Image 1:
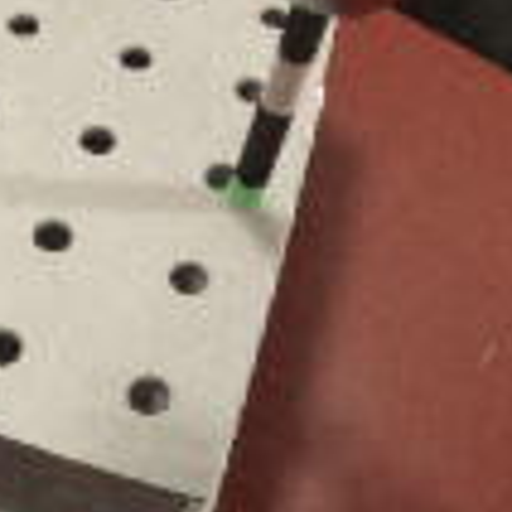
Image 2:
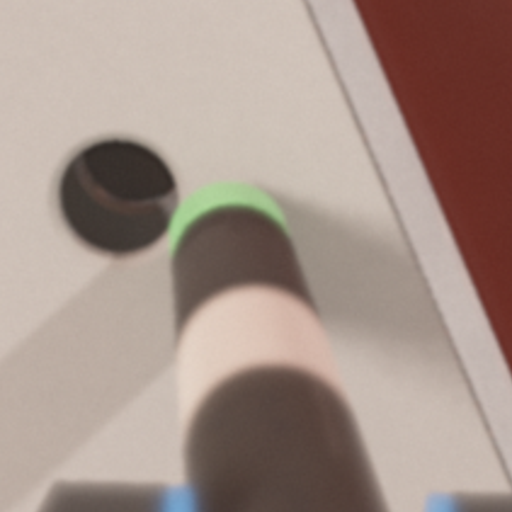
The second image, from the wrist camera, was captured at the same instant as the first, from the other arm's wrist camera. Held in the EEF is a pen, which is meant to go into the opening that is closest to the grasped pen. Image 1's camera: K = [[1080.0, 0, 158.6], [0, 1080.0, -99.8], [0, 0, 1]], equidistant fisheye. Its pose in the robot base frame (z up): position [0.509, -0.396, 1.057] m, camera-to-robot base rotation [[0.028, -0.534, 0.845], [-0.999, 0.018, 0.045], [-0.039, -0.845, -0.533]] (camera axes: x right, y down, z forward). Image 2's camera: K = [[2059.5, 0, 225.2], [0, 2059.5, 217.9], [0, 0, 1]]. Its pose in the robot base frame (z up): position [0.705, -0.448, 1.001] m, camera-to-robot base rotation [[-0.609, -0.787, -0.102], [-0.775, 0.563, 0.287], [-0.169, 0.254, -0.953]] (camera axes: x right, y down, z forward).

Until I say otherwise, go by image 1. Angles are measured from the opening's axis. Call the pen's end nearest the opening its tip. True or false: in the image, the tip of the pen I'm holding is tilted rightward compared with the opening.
False
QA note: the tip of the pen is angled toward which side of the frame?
Left
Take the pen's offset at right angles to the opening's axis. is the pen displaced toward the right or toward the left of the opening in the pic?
toward the right
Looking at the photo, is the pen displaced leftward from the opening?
No
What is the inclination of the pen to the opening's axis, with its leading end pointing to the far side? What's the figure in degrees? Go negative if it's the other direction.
1
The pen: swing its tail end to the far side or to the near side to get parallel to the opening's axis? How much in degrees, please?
far side, 1 deg
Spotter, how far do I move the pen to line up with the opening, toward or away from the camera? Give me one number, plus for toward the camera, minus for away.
-5.8 mm
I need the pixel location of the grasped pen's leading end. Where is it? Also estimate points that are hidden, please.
[243, 199]
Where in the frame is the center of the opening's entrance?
[223, 176]
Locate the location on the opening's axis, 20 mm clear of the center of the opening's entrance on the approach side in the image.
[236, 122]
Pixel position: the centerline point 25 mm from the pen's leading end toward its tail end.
[267, 133]
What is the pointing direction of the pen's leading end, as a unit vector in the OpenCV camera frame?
[-0.17, 0.79, 0.59]
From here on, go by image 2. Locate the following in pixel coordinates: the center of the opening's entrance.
[117, 201]
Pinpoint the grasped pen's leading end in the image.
[227, 236]
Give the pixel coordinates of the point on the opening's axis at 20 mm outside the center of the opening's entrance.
[97, 257]
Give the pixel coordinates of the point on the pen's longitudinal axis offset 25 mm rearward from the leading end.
[244, 316]
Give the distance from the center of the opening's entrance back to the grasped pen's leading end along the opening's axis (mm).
0.3 mm
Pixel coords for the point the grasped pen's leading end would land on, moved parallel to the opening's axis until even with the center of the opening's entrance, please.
[228, 235]
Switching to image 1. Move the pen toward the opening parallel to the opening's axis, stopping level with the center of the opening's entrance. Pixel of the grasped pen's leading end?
[242, 199]
